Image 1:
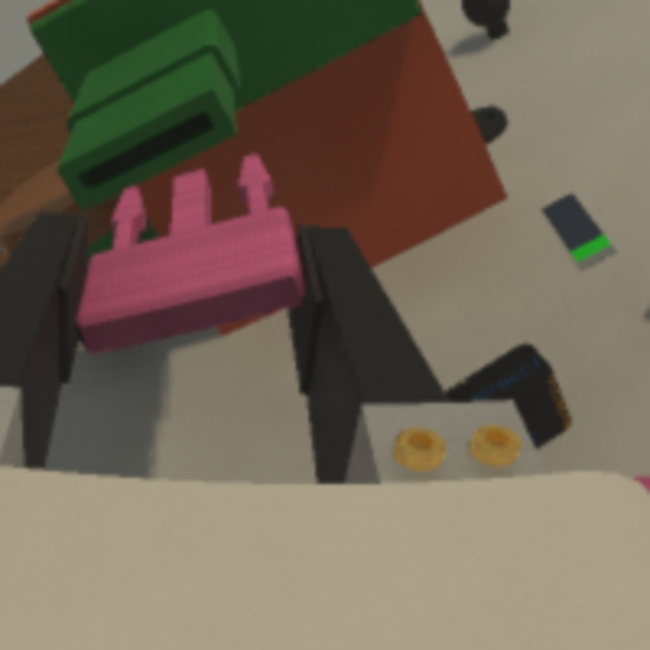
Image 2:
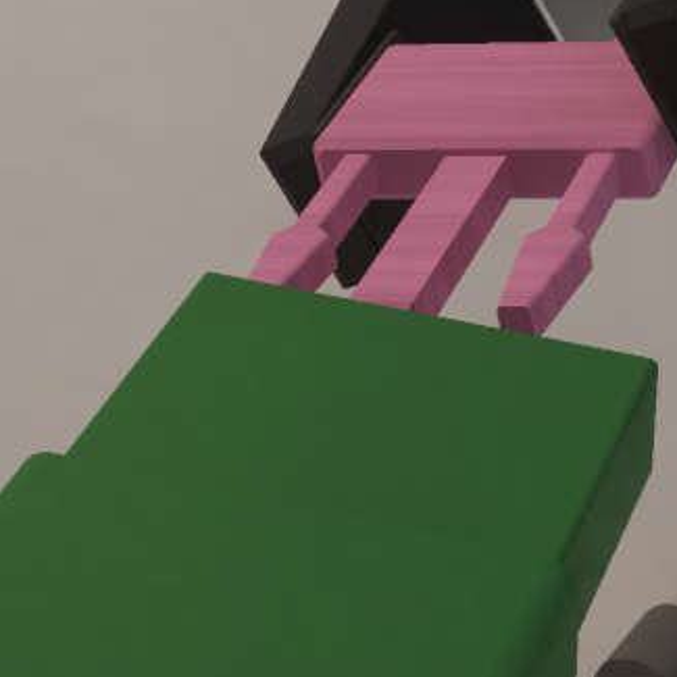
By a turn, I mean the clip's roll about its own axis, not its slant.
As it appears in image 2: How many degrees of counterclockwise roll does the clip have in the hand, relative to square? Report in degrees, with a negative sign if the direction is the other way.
-20

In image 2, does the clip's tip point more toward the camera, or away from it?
Toward

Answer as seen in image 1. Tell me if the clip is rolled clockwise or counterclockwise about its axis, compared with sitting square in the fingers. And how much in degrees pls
20° counterclockwise
